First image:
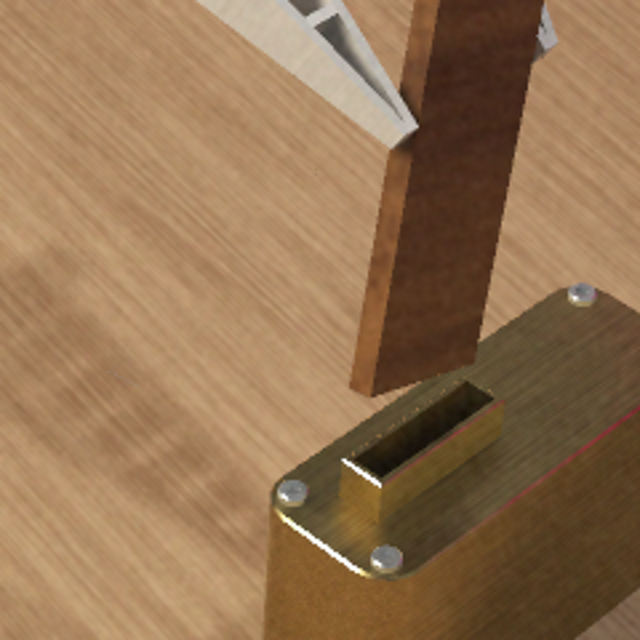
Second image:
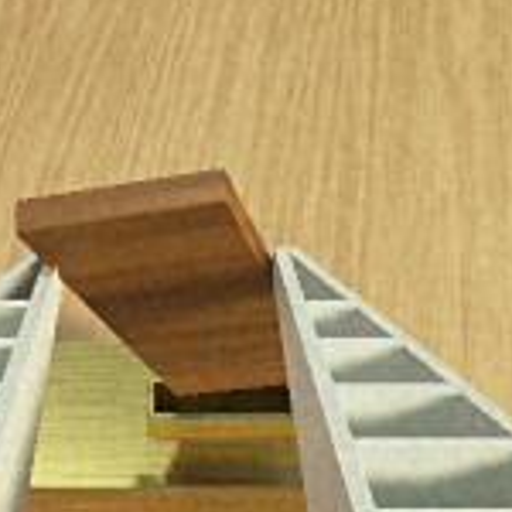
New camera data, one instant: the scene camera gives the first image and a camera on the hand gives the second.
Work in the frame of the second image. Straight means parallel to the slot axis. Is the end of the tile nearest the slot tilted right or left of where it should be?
right
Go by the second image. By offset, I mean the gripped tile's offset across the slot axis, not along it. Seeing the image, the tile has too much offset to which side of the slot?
The right
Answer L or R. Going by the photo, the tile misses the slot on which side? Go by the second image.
R
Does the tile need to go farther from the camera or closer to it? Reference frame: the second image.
Farther from the camera, by 1.3 mm.
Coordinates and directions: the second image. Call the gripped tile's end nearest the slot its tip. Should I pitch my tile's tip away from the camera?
No.
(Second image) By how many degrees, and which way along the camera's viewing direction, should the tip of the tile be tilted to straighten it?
11° toward the camera
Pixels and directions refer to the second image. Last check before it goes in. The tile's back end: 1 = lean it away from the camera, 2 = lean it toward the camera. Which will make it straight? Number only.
1
